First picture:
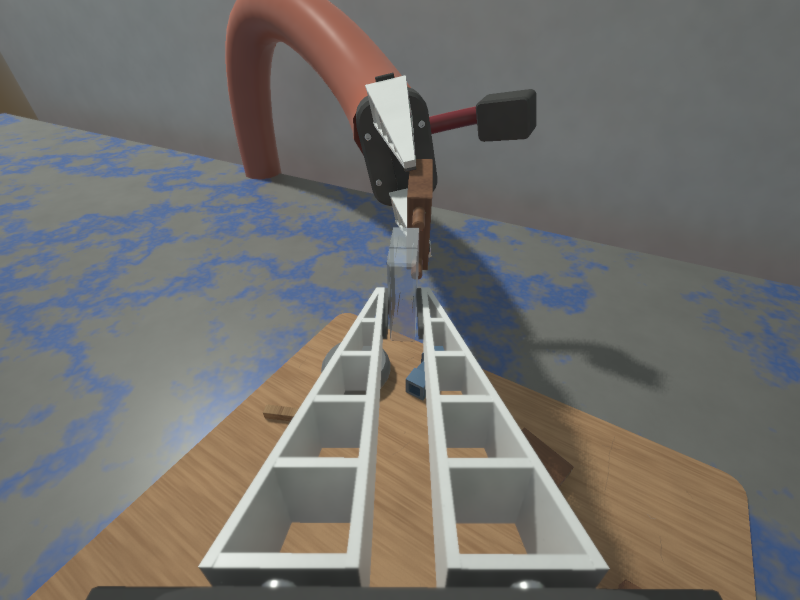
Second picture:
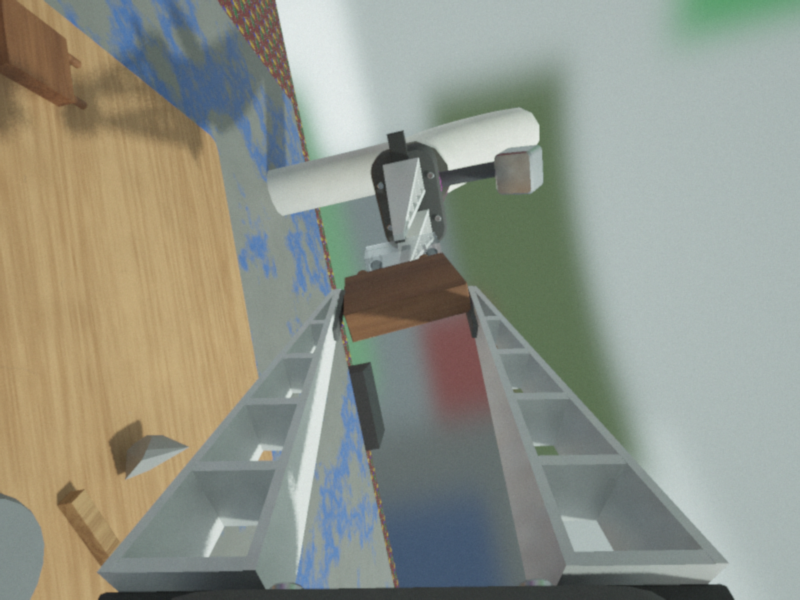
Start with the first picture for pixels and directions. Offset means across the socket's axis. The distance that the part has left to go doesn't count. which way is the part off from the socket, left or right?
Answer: right

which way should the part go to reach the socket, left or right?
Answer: left

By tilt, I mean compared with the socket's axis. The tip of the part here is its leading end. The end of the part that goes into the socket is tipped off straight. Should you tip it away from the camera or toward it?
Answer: toward

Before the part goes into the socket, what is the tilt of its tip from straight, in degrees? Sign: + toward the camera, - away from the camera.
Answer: -5°

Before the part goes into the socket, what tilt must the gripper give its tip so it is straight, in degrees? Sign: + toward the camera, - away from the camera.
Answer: +5°

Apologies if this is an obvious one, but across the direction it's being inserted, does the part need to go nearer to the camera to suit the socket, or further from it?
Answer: nearer

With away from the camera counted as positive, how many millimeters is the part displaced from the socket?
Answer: 5.0 mm

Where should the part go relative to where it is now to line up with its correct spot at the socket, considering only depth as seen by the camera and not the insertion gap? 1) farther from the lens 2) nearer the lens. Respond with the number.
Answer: 2
